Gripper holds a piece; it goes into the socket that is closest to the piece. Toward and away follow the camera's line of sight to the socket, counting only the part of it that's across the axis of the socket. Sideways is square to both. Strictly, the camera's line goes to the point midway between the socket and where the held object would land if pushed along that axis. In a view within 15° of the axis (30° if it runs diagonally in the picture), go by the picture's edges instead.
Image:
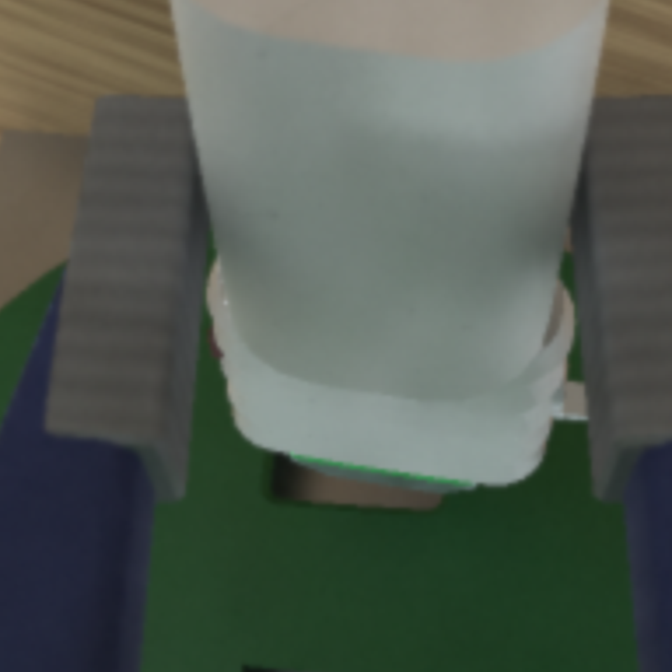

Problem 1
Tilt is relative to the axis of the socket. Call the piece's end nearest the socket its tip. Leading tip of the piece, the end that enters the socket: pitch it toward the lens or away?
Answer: Away
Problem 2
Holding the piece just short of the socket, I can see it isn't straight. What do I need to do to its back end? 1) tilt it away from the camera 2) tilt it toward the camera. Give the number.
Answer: 2
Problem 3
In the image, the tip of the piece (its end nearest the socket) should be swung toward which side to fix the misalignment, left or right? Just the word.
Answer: right
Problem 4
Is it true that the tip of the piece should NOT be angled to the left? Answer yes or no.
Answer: yes
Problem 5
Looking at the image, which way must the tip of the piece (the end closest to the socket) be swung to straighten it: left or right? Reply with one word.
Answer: right
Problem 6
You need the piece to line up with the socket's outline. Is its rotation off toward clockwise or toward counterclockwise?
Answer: It's off toward clockwise.
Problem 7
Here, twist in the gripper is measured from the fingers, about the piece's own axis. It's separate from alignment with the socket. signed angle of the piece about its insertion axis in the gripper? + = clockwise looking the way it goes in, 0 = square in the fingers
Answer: +10°
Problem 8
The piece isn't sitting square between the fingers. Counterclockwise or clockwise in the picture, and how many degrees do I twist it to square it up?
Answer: Counterclockwise, 10°
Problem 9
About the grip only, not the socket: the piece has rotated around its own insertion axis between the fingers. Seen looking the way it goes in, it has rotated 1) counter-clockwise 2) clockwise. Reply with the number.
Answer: 2
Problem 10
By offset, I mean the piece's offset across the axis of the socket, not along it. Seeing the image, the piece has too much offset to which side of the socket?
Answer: The right
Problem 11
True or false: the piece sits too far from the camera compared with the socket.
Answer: False
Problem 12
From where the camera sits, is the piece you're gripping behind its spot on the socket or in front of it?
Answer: In front
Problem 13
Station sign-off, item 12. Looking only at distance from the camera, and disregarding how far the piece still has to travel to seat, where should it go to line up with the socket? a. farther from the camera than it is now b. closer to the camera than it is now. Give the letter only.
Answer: a
